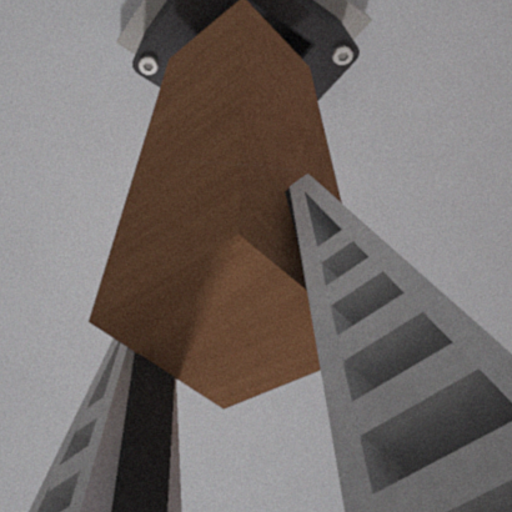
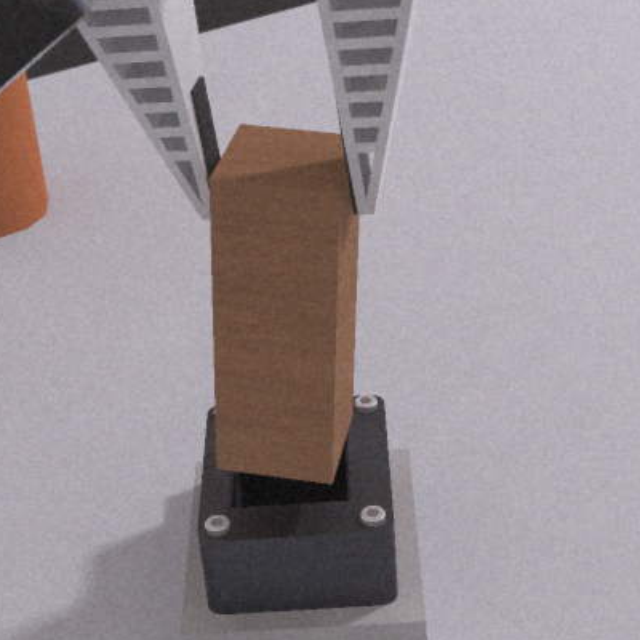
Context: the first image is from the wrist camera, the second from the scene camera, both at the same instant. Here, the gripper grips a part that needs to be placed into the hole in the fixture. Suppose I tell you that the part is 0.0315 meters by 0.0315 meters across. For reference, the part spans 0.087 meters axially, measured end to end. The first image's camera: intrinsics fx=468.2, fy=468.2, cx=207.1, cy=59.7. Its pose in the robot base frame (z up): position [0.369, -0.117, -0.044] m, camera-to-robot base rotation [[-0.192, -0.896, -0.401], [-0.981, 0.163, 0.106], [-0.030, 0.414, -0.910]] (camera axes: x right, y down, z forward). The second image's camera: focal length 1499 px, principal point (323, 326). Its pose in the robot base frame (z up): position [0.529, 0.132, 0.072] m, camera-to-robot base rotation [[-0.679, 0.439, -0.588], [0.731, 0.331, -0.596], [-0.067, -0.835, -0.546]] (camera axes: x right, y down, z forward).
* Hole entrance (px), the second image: (289, 465)
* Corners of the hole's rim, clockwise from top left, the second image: (235, 435), (344, 428), (347, 498), (230, 505)
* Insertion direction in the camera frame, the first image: [0.03, -0.41, 0.91]
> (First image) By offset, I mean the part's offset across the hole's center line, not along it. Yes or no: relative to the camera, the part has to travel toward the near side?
No
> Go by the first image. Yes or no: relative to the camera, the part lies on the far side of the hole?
No
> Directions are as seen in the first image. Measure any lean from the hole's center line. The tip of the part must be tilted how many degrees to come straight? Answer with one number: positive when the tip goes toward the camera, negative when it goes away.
-4°
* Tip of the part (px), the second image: (286, 441)
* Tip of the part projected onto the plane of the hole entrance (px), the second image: (289, 473)
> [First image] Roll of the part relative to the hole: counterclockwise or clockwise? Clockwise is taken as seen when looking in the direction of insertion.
Clockwise
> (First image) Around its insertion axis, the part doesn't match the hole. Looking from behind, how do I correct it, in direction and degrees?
Counter-clockwise by 12°
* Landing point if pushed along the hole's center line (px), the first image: (237, 49)
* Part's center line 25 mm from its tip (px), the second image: (286, 366)
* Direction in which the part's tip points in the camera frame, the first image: [0.07, -0.48, 0.88]
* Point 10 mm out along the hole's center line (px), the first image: (246, 66)
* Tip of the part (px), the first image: (238, 63)
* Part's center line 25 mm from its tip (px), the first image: (237, 107)
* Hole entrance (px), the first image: (245, 54)
